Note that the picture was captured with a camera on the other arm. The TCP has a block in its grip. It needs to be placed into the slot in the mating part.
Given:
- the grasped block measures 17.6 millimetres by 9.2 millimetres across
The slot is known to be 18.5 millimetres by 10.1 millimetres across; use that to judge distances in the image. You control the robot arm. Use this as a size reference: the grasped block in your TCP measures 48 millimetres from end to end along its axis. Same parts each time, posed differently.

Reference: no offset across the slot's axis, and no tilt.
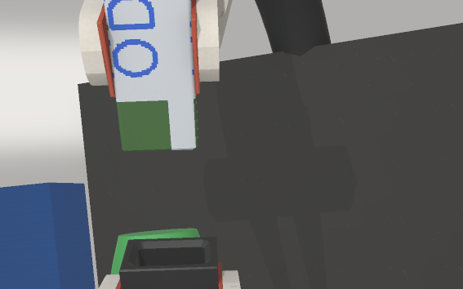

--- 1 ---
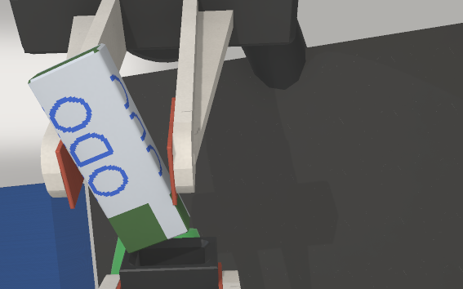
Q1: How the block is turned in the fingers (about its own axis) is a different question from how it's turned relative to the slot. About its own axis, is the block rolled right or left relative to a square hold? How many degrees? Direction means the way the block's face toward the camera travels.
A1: 0 degrees
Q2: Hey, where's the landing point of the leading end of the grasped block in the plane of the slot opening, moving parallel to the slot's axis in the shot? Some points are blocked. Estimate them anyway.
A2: [161, 250]
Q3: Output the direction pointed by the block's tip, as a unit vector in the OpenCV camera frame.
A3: [0.38, 0.79, 0.48]

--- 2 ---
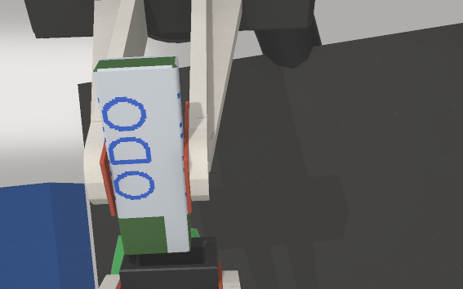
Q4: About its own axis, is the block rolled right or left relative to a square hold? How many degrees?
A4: Right, 1 degree
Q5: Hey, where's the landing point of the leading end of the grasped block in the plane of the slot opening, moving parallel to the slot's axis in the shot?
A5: [159, 250]
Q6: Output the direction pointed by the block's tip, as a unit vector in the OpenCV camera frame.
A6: [0.04, 0.82, 0.57]

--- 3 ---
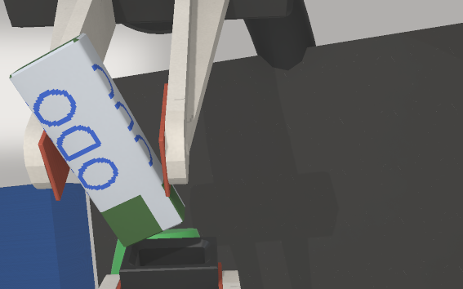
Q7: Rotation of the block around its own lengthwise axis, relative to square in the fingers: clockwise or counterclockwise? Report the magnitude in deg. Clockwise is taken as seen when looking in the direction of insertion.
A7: Counterclockwise, 1 degree
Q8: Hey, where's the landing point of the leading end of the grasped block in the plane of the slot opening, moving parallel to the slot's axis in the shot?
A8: [158, 253]
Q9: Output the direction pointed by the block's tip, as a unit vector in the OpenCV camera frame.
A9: [0.44, 0.77, 0.47]

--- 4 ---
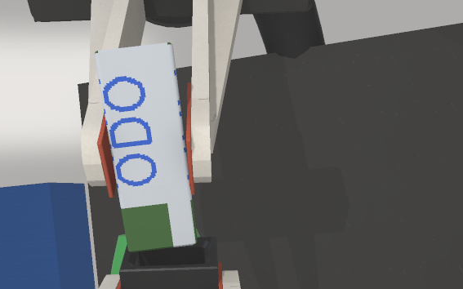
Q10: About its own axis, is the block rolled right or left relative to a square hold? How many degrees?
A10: Right, 3 degrees
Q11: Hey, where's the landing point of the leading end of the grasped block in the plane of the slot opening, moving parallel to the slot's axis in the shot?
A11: [164, 257]
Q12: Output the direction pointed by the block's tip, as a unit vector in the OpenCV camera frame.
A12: [0.11, 0.94, 0.31]

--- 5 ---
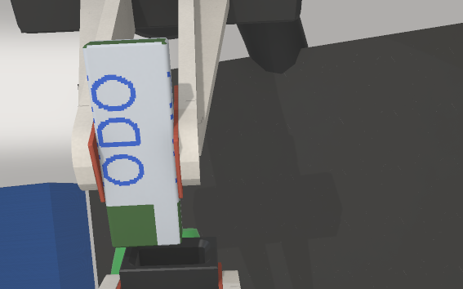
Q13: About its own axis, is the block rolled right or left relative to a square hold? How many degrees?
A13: 0 degrees
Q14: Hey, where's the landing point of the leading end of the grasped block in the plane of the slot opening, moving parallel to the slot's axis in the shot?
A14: [150, 256]
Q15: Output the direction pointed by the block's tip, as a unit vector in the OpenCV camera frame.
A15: [0.04, 0.88, 0.47]
